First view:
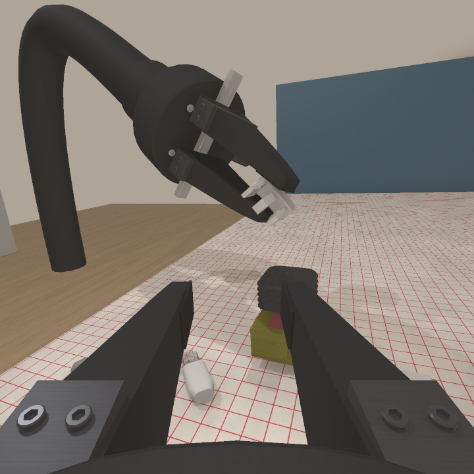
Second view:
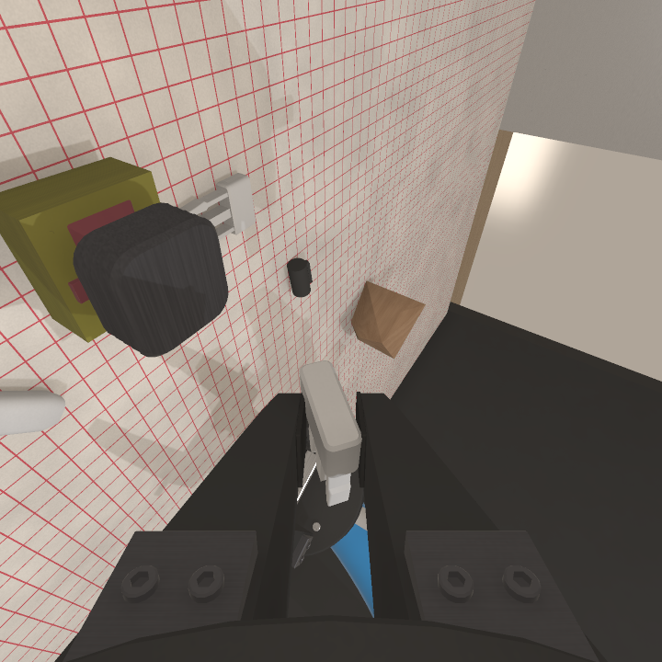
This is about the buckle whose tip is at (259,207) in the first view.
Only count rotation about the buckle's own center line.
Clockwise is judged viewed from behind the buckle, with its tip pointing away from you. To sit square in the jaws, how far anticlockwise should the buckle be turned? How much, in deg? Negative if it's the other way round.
-18
